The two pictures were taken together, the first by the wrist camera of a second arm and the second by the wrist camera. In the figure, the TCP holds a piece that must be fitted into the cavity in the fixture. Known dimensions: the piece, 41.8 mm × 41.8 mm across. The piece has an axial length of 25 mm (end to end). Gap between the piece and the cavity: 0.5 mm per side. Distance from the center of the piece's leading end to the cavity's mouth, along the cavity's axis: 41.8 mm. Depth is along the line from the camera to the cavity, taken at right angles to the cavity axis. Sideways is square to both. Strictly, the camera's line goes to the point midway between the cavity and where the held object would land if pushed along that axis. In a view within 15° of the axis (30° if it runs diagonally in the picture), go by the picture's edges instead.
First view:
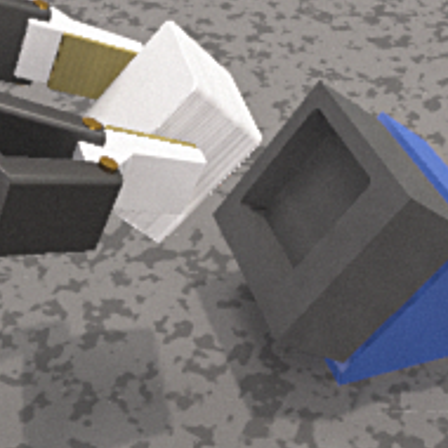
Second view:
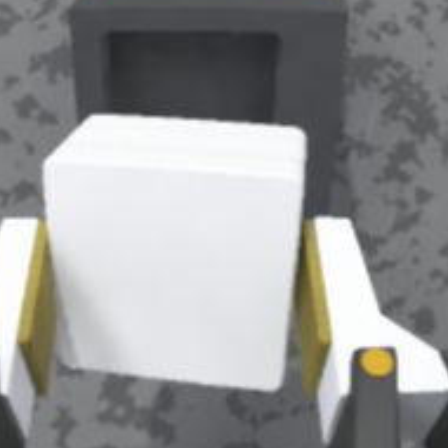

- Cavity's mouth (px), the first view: [299, 192]
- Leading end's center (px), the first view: [195, 156]
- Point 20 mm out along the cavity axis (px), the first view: [255, 169]
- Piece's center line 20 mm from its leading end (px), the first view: [143, 116]
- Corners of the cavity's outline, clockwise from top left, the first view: [316, 105], [373, 181], [282, 282], [238, 202]
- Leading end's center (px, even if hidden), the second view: [192, 221]
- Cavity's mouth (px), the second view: [191, 113]
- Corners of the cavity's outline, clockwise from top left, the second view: [99, 31], [282, 32], [273, 189], [110, 187]
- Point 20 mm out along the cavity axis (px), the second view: [188, 150]
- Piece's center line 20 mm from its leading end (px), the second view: [173, 269]
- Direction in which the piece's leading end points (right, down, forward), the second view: [0.17, -0.46, 0.87]
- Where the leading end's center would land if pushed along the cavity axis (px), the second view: [197, 129]
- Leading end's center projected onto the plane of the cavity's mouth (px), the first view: [292, 205]

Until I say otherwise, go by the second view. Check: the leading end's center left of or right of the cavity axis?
Right

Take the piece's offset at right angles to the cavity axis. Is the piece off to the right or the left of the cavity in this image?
The right

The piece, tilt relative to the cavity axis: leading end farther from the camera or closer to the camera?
Farther

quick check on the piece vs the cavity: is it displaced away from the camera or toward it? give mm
away from the camera, 4.3 mm

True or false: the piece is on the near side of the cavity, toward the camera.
False

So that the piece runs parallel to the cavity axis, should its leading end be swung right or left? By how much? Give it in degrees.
Left, 8 degrees

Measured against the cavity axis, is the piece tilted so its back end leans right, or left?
Left

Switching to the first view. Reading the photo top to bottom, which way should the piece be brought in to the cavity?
Toward the top
